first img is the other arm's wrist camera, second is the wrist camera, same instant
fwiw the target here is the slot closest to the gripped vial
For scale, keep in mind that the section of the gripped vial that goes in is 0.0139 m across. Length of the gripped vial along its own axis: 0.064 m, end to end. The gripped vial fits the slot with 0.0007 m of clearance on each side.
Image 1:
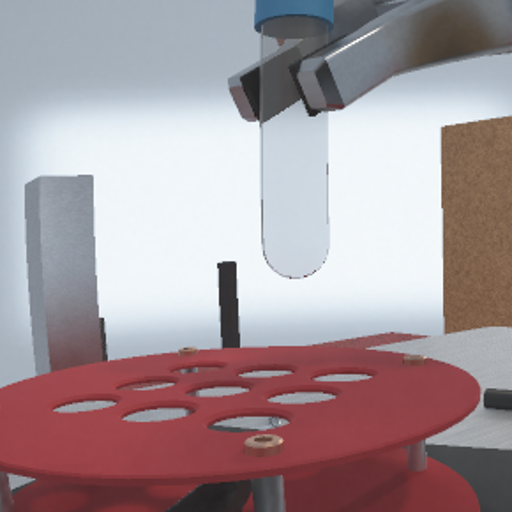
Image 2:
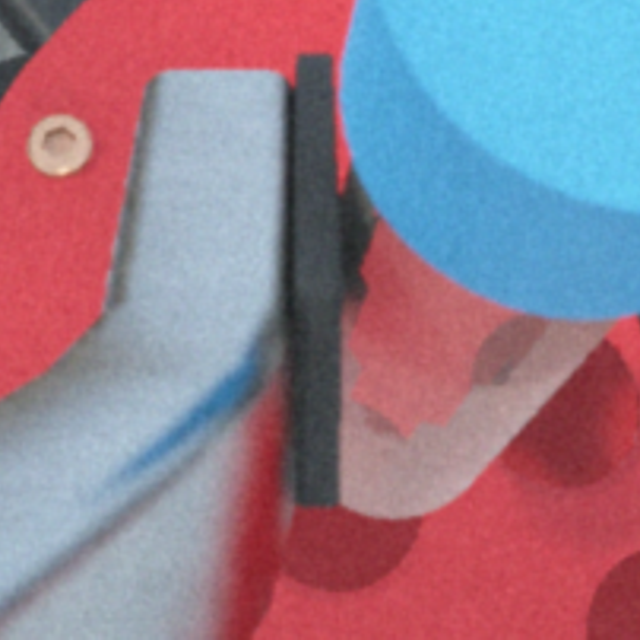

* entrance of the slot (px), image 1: [301, 393]
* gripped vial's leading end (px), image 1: [296, 278]
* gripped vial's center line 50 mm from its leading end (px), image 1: [294, 41]
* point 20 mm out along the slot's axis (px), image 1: [297, 298]
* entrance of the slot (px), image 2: [336, 489]
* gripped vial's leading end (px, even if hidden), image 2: [378, 426]
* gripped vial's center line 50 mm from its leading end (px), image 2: [536, 135]
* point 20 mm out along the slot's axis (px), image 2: [364, 433]
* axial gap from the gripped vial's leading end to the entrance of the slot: 24.0 mm
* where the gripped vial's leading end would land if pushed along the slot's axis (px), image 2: [341, 495]
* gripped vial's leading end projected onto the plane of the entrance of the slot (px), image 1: [301, 392]
